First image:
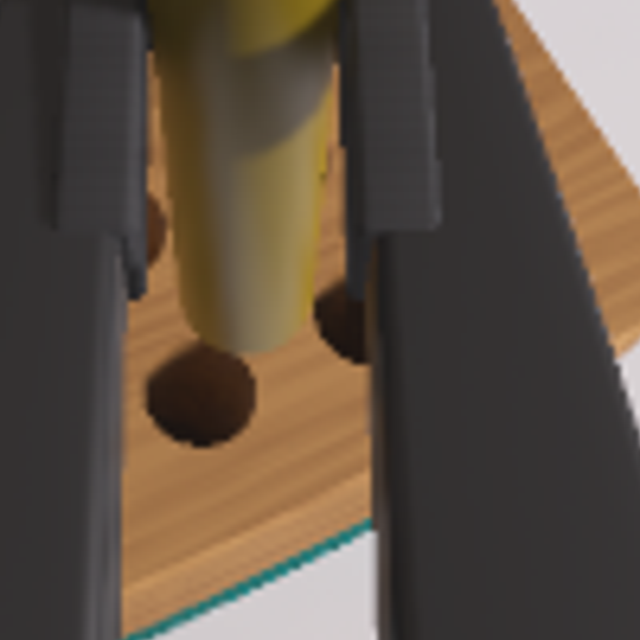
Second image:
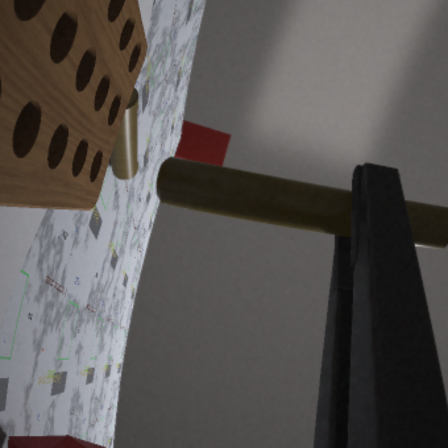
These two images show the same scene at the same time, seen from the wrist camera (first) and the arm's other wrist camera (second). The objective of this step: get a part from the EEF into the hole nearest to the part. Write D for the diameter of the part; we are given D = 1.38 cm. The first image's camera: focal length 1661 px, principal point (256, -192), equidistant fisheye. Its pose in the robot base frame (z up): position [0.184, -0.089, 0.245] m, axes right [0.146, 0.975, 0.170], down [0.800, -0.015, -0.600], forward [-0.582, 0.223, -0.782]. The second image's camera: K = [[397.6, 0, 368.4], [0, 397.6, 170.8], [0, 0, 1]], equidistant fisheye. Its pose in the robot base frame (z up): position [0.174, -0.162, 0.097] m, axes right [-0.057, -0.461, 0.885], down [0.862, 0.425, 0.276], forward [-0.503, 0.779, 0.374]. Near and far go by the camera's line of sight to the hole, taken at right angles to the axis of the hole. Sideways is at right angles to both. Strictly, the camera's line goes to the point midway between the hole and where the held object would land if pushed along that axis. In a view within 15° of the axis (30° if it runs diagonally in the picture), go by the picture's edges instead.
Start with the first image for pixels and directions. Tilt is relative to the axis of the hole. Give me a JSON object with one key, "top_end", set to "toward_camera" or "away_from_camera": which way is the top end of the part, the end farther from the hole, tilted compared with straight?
{"top_end": "toward_camera"}
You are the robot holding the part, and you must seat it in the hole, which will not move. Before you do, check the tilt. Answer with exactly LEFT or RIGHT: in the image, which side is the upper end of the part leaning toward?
LEFT
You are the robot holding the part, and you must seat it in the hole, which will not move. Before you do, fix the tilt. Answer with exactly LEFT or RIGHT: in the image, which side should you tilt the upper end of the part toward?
RIGHT
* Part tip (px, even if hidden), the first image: (245, 297)
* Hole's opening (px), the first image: (200, 392)
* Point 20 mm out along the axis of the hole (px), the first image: (225, 340)
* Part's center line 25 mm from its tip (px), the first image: (245, 201)
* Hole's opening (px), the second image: (58, 146)
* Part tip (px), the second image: (161, 179)
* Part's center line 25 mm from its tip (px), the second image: (244, 195)
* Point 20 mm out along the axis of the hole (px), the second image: (116, 165)
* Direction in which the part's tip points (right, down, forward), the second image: [-0.95, -0.18, -0.25]
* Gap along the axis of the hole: 34.1 mm
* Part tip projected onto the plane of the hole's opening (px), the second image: (58, 146)
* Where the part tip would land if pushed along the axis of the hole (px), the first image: (199, 393)
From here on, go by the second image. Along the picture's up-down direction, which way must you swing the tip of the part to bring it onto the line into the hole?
Upward
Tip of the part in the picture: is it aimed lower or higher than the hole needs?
lower
